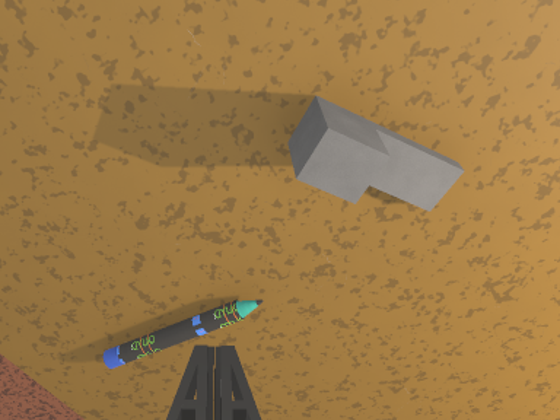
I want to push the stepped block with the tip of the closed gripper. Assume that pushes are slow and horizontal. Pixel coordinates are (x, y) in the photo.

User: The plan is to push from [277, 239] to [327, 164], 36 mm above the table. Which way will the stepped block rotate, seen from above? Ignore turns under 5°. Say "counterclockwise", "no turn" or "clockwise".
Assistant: clockwise
